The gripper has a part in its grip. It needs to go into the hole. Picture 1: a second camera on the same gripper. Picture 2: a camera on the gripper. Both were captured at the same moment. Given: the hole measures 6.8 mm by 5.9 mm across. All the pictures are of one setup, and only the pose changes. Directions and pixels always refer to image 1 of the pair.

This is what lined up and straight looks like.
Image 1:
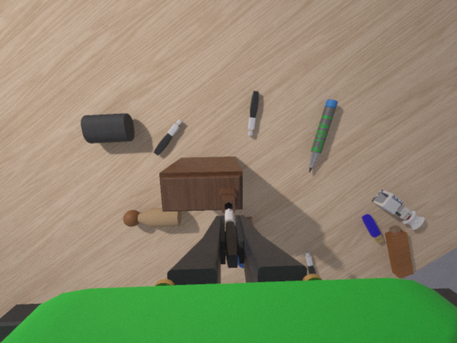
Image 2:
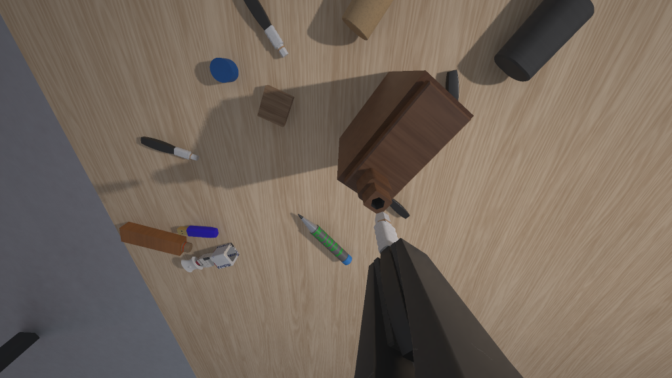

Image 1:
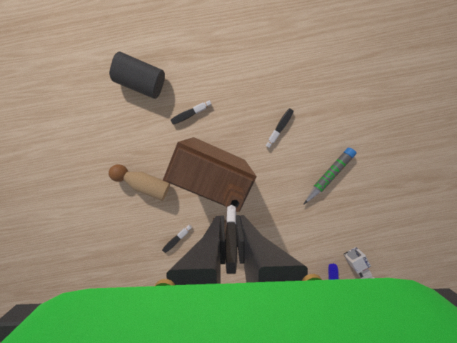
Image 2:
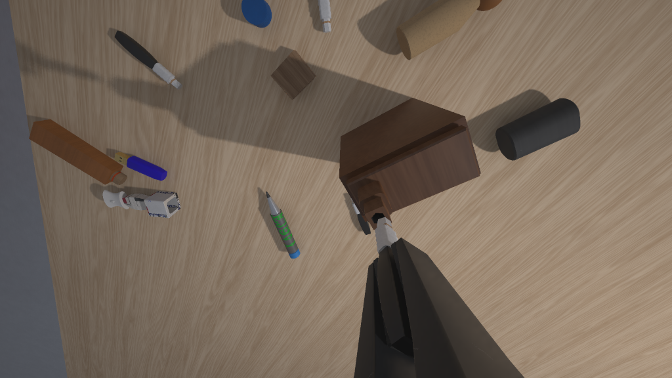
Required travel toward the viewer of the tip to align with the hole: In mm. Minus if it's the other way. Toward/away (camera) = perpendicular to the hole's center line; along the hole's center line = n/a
0.5
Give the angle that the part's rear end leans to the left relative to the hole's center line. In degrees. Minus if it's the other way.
3

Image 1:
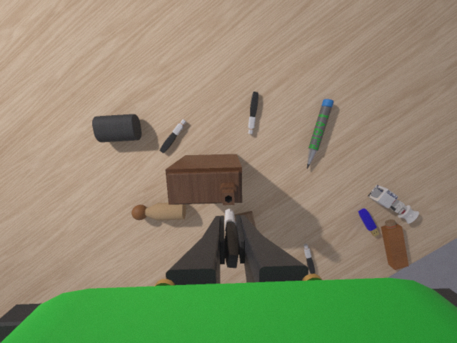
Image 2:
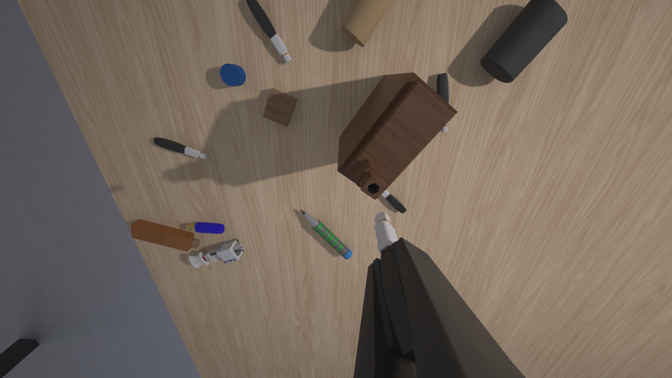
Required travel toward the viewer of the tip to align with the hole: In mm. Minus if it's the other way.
-0.2
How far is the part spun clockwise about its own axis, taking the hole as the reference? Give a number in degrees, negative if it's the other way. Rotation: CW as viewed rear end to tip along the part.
9
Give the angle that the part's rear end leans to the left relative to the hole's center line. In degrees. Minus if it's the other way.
-1

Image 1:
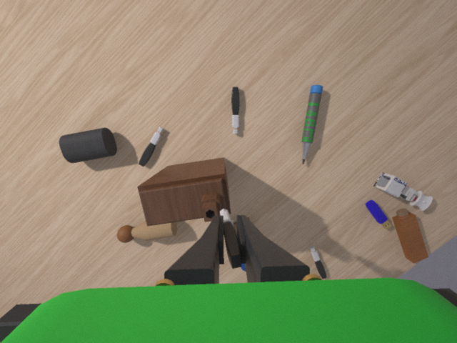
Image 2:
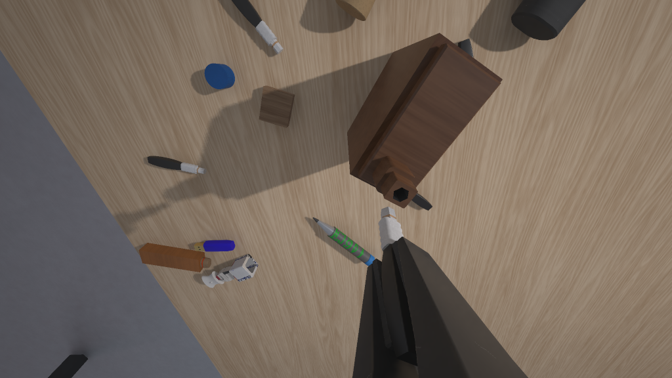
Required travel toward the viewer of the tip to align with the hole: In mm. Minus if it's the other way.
-1.8
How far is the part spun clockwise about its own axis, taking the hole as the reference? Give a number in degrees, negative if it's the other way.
1
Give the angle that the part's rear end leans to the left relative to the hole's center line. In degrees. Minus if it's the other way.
-5

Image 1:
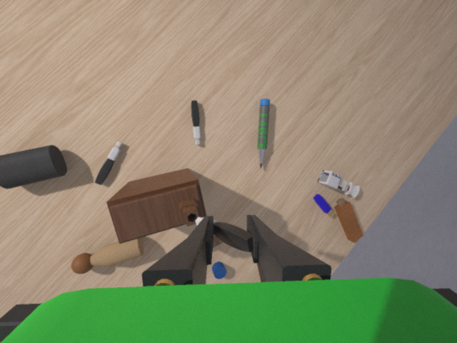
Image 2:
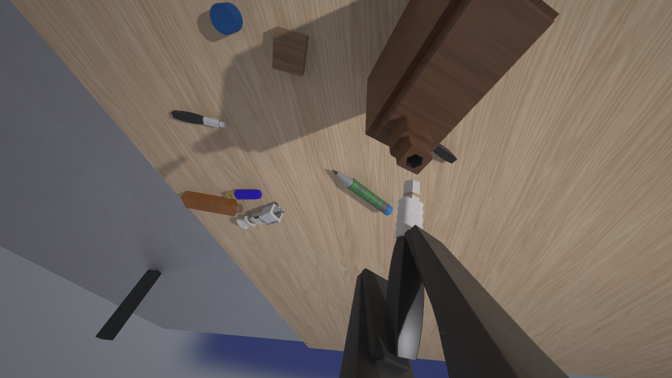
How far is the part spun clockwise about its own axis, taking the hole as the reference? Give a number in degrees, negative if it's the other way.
0
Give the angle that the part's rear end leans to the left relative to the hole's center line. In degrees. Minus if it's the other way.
-19

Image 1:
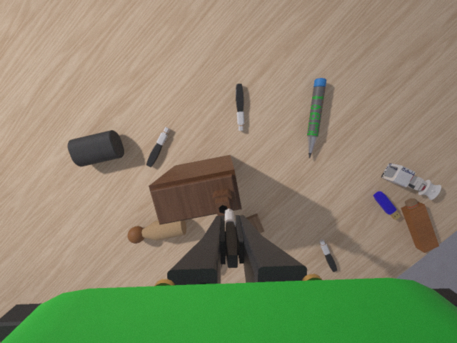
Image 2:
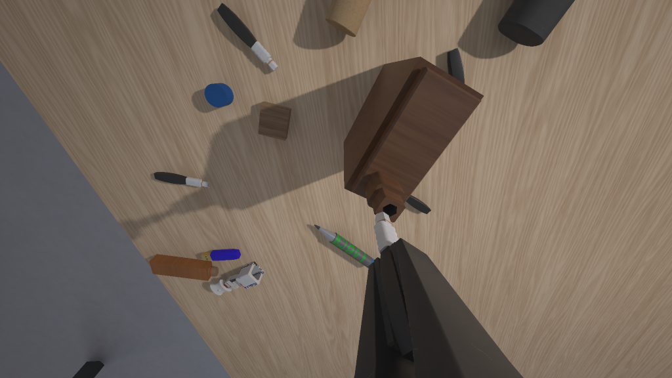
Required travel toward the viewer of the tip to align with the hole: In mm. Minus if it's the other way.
1.7
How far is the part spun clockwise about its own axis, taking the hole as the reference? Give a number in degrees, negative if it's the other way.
10
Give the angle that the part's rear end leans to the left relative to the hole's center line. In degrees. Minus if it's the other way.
0
